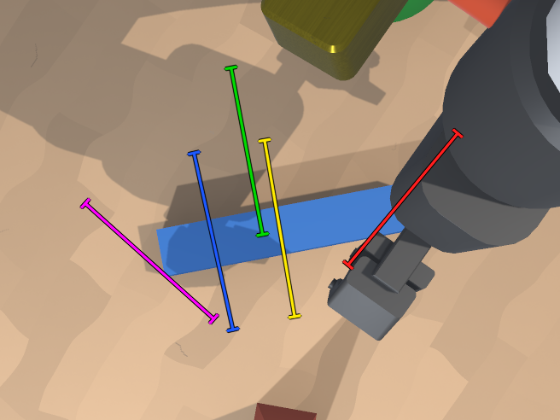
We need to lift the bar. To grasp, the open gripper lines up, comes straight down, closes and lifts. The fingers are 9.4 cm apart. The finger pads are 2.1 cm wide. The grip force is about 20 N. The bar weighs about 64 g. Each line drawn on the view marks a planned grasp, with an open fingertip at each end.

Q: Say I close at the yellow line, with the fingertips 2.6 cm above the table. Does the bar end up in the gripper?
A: No.
